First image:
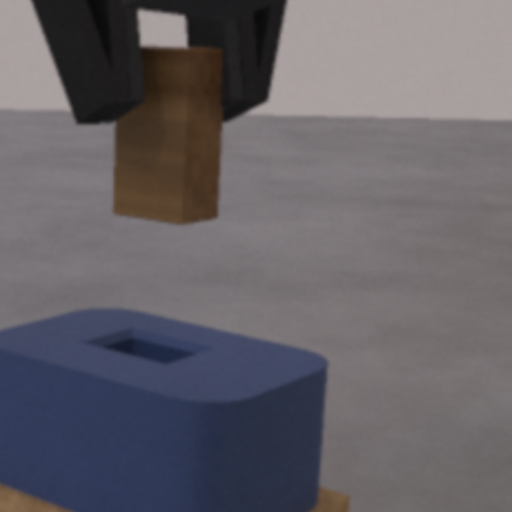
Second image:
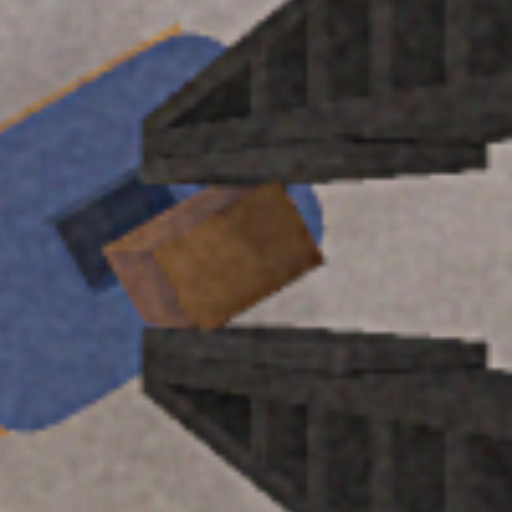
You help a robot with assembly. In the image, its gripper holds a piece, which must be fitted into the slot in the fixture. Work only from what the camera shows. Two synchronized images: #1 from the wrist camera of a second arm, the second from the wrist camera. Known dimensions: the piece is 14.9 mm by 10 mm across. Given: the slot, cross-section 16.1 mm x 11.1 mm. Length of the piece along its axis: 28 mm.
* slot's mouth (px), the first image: [148, 345]
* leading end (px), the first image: [164, 216]
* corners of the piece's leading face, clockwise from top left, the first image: [112, 214], [149, 208], [217, 219], [182, 225]
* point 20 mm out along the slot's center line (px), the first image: [151, 231]
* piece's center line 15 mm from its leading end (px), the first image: [168, 128]
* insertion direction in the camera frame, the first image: [-0.02, 0.97, 0.25]
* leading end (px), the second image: [176, 254]
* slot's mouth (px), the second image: [127, 230]
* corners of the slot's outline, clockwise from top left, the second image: [54, 225], [158, 164], [199, 236], [96, 297]
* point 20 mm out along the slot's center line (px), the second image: [158, 228]
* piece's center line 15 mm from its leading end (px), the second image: [207, 255]
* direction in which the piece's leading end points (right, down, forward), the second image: [-0.17, -0.01, 0.98]
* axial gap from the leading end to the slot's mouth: 22.1 mm
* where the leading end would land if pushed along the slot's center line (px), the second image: [140, 253]
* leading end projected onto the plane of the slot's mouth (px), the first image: [160, 341]
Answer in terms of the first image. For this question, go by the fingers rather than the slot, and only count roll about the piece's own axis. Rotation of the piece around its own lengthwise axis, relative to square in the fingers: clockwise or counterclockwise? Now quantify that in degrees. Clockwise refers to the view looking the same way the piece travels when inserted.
counterclockwise, 30 degrees
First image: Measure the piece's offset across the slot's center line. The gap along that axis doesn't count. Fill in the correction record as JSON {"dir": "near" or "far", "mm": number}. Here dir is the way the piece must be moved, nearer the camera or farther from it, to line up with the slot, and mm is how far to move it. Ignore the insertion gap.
{"dir": "near", "mm": 2.7}
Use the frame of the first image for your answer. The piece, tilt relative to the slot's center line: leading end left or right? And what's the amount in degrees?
0 degrees
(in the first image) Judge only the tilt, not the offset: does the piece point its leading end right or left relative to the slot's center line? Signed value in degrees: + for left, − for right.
0
